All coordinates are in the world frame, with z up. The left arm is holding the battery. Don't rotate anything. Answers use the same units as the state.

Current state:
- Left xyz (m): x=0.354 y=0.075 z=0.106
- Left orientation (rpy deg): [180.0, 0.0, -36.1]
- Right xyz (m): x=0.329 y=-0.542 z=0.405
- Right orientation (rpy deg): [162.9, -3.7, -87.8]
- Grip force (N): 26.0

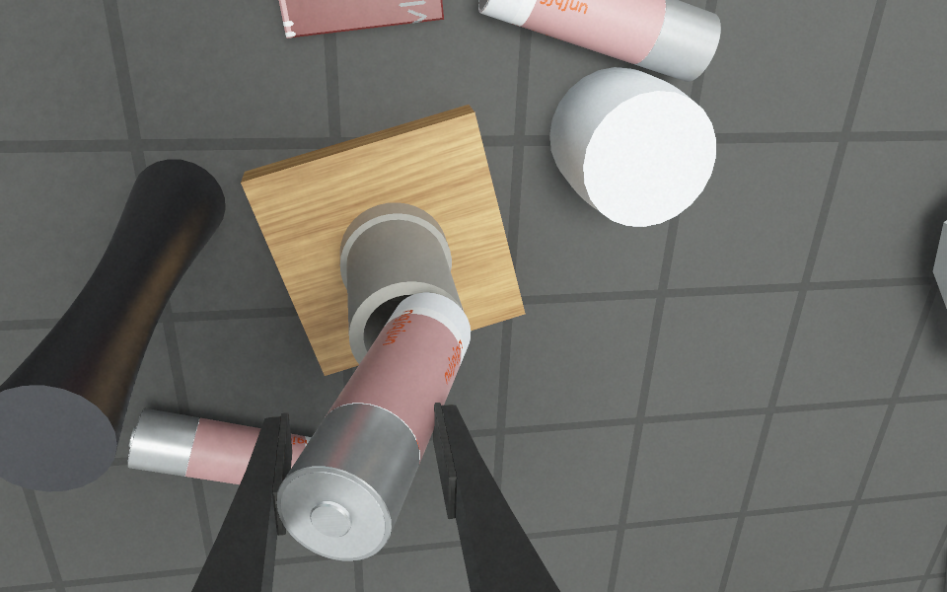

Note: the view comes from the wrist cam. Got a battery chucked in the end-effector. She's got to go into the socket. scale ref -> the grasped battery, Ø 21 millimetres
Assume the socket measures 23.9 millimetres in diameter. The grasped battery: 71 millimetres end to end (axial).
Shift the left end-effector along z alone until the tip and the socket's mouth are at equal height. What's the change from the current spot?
x=0.000 y=0.000 z=-0.004
